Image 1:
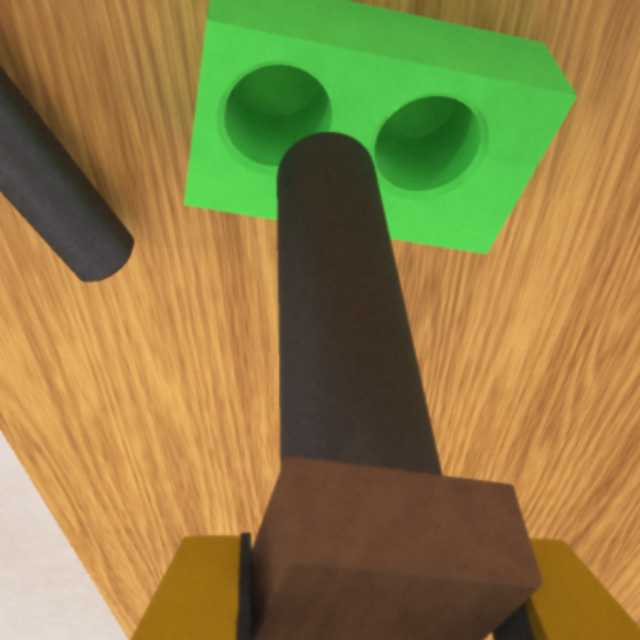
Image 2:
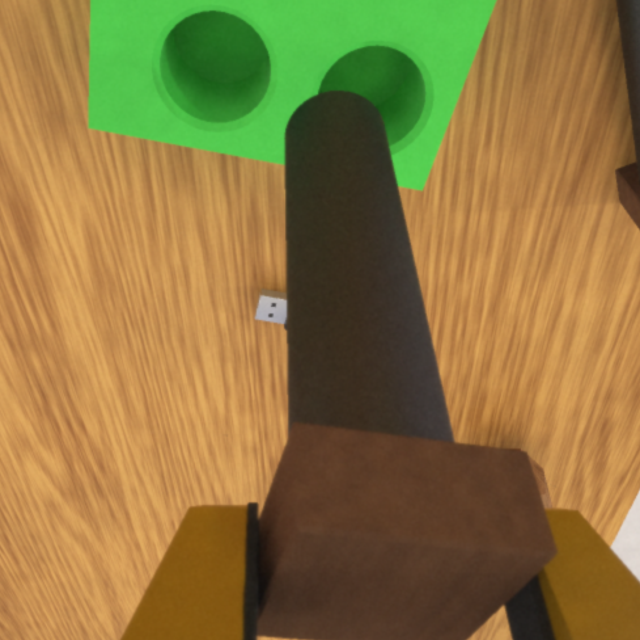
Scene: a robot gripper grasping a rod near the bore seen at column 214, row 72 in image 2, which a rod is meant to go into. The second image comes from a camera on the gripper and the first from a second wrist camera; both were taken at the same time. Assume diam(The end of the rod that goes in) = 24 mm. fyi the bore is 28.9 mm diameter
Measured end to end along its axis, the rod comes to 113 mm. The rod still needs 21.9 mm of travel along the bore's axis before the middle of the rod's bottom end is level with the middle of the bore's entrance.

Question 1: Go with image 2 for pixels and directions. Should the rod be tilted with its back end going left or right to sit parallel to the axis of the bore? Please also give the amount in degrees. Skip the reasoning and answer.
0 degrees
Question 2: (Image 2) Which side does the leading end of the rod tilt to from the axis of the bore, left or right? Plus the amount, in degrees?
0 degrees
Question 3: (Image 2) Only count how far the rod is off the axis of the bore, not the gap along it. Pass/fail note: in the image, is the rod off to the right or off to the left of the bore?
Off to the right
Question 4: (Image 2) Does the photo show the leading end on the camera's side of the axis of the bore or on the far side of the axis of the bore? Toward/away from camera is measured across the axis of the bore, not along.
Far side
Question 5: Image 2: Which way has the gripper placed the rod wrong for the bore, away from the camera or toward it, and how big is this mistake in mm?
Away from the camera, 5.6 mm.
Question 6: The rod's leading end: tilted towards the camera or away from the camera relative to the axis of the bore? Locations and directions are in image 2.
Towards
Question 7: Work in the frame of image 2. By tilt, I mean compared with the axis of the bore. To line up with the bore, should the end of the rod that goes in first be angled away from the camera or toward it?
away
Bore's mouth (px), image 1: [427, 149]
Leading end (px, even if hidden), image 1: [325, 174]
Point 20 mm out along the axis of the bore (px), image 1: [440, 192]
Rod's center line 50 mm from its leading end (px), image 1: [340, 305]
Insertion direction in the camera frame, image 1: [0.00, -0.76, 0.65]
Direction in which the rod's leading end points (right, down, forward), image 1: [0.01, -0.71, 0.70]
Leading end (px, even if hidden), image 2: [334, 134]
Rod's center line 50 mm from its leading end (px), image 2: [349, 268]
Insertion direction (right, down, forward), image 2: [0.01, -0.67, 0.75]
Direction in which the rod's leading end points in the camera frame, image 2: [0.01, -0.71, 0.70]
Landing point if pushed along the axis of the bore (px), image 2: [329, 97]
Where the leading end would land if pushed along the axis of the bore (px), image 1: [320, 128]
